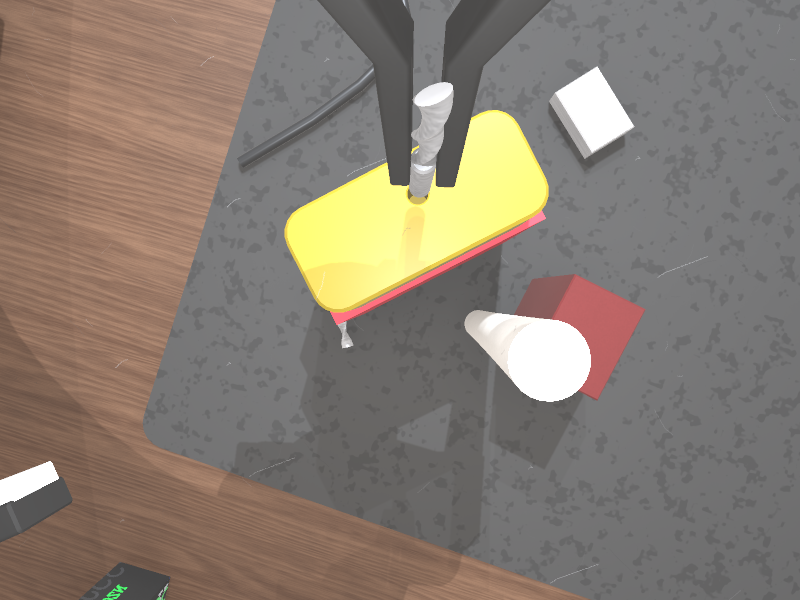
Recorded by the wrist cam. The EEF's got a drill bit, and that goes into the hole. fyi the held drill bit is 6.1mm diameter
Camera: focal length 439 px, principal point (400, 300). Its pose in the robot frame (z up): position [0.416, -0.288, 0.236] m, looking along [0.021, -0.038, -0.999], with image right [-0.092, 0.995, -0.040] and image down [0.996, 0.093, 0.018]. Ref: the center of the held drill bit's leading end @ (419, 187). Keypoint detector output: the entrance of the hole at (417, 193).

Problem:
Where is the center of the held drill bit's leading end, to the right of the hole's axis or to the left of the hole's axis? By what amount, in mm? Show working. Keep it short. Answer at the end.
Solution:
Bottom at (419, 187), hole at (417, 193)
Gap along the axis ≈ 8.2 mm
Pushed straight in, it lands at (419, 193)
Its miss has a component of 1.9 px to the right
Scale that way ≈ 3.29 px/mm
Offset = 1.9 / 3.29 = 0.6 mm
=> Right, 0.6 mm
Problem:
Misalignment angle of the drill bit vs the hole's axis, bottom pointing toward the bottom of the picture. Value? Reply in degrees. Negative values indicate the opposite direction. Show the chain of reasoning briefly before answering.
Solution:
Bottom at (419, 187)
50 mm back along its center line: (429, 122)
If it were straight, that would be at (421, 117)
The difference has a component of 4.9 px toward the bottom of the picture
At about 5.88 px/mm, that's 4.9 / 5.88 = 0.8 mm
Its upper end leans asin(0.8 / 50) = 1° that way, so its bottom points toward the top of the picture
=> -1
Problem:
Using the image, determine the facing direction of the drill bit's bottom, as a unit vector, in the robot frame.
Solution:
[-0.01, -0.03, -1.00]
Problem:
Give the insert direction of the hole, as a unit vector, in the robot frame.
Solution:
[0.00, 0.00, -1.00]
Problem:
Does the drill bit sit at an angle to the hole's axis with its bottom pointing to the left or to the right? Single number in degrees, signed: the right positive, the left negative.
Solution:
-2
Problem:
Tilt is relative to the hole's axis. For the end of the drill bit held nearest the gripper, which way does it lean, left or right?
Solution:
right
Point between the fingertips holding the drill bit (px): (423, 163)
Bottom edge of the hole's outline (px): (417, 204)
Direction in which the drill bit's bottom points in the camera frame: [0.01, -0.03, 1.00]
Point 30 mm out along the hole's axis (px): (417, 165)
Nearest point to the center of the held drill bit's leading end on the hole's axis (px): (417, 187)
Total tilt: 2°
